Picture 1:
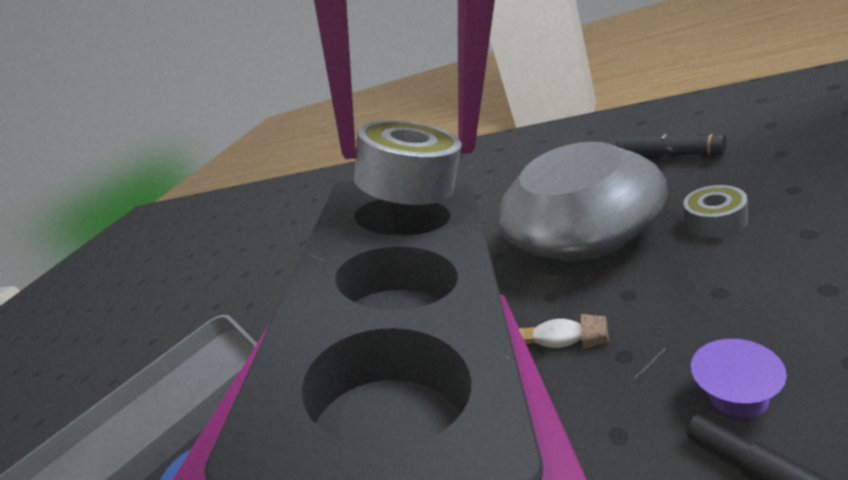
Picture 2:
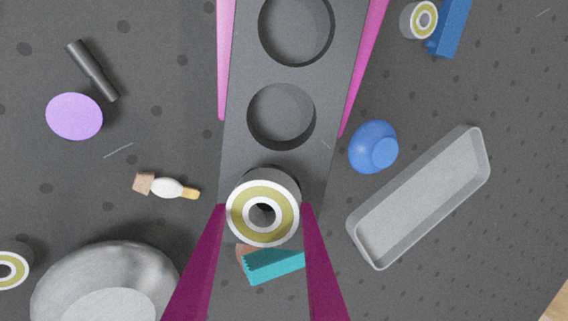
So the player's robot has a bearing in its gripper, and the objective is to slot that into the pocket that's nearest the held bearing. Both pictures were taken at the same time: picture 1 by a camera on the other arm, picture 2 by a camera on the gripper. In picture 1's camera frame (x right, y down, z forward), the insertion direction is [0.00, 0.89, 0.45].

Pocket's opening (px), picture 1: (402, 214)
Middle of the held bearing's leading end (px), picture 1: (404, 182)
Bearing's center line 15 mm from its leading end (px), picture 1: (409, 139)
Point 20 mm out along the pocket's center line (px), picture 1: (401, 160)
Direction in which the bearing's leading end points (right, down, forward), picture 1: [-0.13, 0.86, 0.49]
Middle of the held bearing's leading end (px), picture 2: (267, 199)
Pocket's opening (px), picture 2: (269, 193)
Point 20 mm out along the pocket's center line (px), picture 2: (268, 212)
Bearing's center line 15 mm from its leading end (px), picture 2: (262, 213)
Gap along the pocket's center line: 13.6 mm
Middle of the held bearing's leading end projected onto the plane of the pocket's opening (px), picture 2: (268, 187)
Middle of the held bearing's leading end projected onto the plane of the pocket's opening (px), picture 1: (404, 218)
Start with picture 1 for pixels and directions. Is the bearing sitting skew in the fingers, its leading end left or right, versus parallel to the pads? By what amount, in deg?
Left, 7°
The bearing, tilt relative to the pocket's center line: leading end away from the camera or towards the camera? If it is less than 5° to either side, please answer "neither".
neither
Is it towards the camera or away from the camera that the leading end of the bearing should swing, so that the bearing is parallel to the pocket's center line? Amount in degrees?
Towards, 3°
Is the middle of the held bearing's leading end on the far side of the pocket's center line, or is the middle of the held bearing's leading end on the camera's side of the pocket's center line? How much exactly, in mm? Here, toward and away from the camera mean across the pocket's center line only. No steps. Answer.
Camera's side, 3.4 mm
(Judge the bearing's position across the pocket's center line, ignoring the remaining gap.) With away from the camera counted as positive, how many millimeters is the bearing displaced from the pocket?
-3.4 mm
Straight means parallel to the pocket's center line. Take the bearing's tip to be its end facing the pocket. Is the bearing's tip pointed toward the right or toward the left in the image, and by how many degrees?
Toward the left, 7°
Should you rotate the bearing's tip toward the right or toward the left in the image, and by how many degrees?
Toward the right, 7°
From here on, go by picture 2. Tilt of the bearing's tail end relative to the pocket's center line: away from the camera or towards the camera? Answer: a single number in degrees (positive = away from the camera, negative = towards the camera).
-4
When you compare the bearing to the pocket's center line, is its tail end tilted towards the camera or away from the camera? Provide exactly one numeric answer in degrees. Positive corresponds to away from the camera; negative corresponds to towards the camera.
-4
